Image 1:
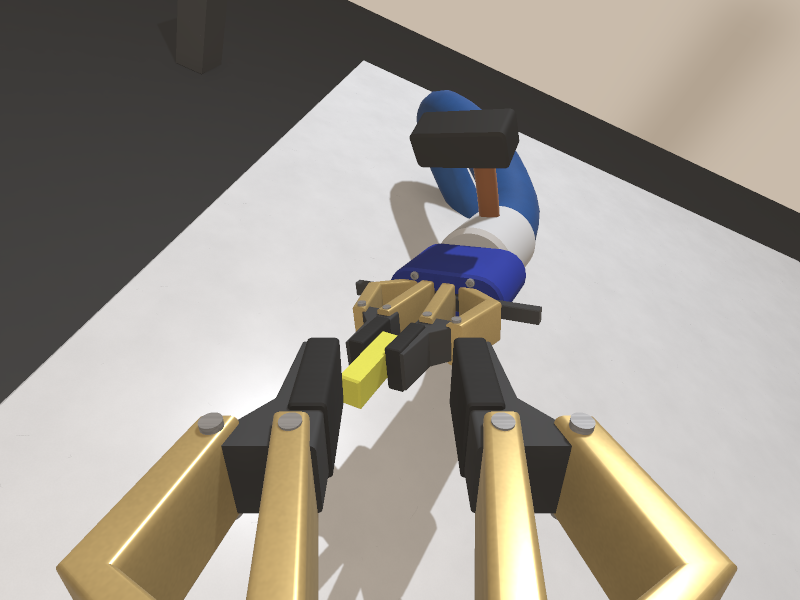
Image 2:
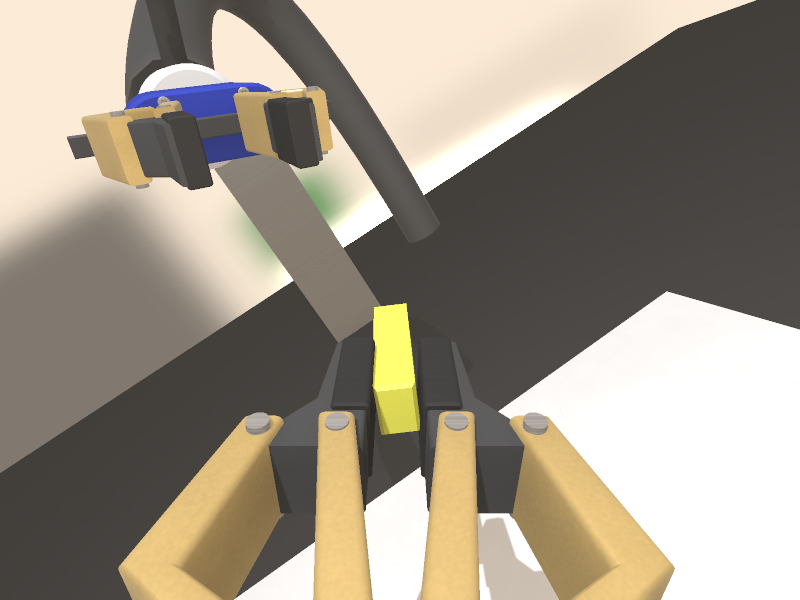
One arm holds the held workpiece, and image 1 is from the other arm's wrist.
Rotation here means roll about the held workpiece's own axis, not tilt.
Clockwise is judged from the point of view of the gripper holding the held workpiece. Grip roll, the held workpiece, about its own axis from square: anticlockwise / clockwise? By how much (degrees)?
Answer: 7 deg anticlockwise
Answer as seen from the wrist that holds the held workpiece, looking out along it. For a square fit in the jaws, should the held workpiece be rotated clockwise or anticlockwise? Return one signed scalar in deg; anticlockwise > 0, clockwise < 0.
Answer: -7
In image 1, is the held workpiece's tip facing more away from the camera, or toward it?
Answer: Toward
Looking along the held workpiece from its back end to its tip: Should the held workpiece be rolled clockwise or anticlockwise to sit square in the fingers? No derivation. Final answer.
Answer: Clockwise
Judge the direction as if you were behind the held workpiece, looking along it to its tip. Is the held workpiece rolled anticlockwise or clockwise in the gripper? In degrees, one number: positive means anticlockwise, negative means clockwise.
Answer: 7
